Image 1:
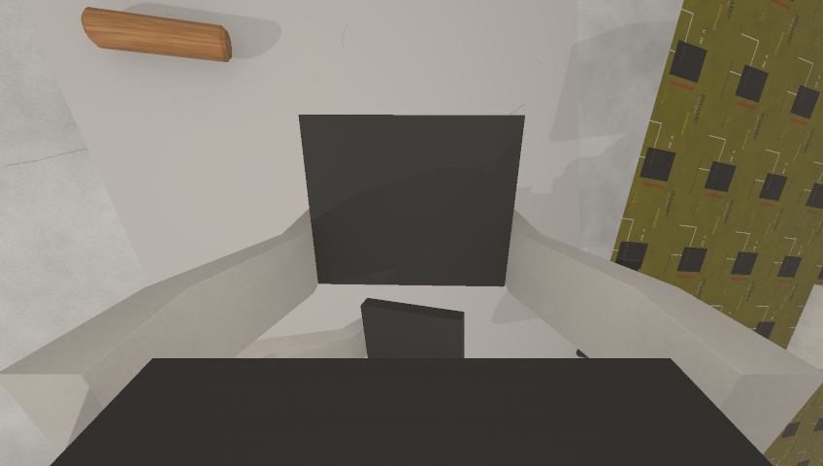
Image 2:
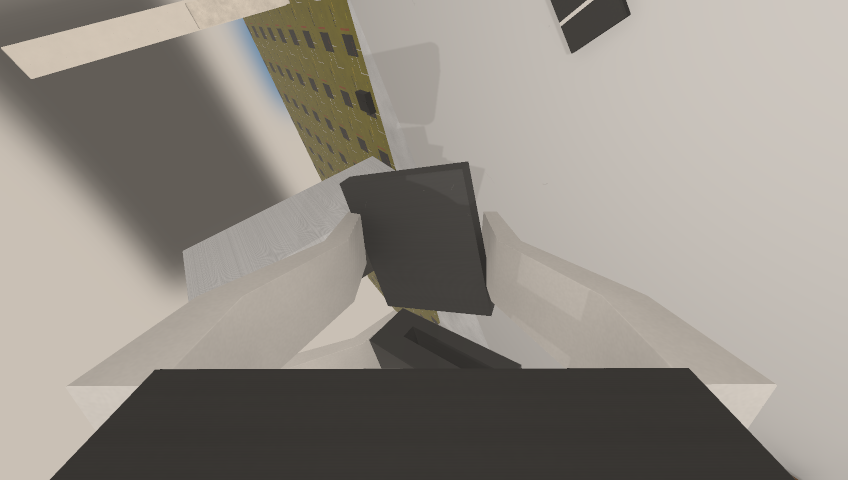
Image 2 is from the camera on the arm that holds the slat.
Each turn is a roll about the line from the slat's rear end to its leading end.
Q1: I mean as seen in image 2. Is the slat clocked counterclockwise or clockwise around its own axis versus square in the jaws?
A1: clockwise
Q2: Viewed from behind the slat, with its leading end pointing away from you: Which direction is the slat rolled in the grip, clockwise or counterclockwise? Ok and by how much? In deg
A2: clockwise, 23°
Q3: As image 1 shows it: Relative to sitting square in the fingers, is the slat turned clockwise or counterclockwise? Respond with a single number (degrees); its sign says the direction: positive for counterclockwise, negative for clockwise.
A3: 23
